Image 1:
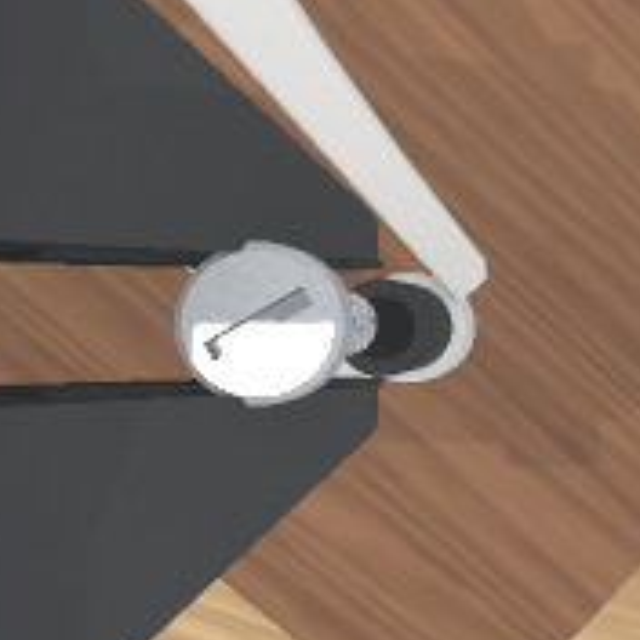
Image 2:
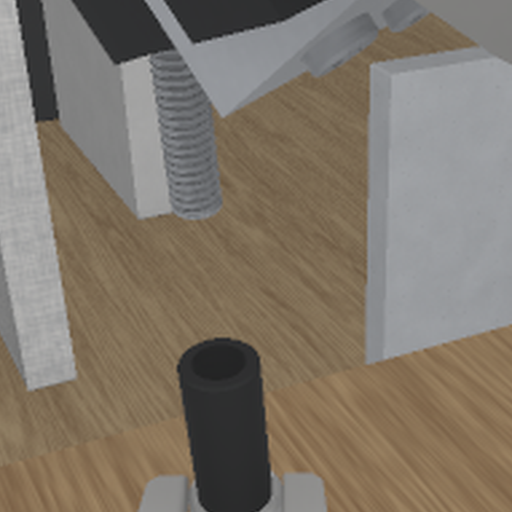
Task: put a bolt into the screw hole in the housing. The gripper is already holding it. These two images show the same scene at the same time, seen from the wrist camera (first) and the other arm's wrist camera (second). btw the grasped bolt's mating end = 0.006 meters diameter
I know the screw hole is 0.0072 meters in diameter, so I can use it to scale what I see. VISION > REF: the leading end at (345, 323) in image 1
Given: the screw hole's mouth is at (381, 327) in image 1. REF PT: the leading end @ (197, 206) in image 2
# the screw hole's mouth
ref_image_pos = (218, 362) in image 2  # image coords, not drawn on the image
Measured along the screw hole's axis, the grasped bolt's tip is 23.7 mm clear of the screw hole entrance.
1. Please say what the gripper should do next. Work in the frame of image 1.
It's lined up and straight, so slide it straight in.

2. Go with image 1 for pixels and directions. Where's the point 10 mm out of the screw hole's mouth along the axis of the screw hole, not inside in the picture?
(368, 328)

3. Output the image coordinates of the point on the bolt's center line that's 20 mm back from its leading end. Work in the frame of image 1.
(307, 323)

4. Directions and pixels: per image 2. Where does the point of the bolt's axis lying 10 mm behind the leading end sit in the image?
(186, 127)

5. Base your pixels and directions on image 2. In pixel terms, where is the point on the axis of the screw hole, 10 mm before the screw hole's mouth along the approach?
(210, 300)

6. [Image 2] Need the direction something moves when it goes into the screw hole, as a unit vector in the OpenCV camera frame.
[0.01, 0.73, 0.68]

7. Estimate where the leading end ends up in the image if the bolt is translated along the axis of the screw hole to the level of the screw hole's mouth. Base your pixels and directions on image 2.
(217, 364)

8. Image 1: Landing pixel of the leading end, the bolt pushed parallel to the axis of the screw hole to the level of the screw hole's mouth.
(379, 323)
